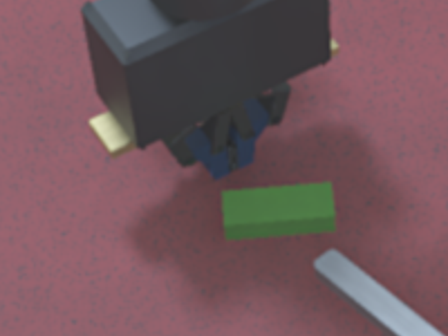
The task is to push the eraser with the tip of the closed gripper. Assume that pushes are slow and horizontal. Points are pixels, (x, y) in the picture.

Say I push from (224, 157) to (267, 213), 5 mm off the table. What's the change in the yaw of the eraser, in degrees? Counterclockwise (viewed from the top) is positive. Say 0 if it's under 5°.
27
